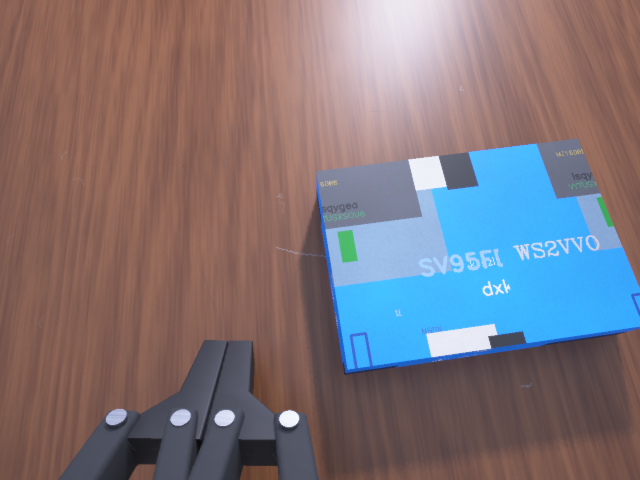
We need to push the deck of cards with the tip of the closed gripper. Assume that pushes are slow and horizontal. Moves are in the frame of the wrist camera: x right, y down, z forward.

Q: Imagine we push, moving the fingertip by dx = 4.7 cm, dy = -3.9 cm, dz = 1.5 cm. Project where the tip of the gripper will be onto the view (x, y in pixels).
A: [378, 223]

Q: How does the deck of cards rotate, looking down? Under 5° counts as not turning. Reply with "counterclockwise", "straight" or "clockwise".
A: clockwise

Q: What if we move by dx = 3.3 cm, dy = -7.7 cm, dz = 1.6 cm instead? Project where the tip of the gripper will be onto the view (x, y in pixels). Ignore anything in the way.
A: [338, 110]

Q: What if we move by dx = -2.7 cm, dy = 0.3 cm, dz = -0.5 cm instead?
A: [133, 366]
